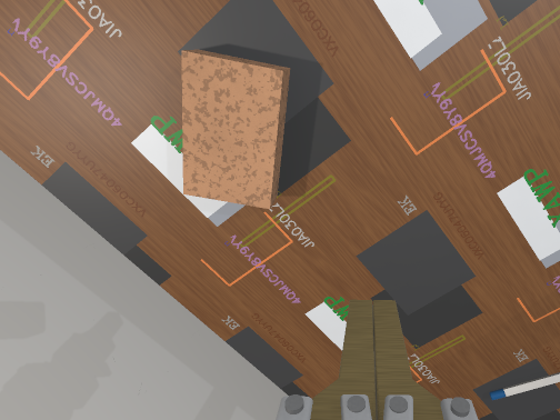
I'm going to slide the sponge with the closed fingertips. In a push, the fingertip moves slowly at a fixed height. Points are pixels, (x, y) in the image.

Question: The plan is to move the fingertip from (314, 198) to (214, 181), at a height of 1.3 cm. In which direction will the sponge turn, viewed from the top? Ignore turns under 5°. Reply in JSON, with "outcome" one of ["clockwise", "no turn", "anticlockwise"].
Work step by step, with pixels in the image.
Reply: In the image, it goes mostly left.
The center of mass is at (235, 132).
The push's line passes below the center of mass.
Pushing left, below the center of mass, turns it clockwise.
Answer: {"outcome": "clockwise"}
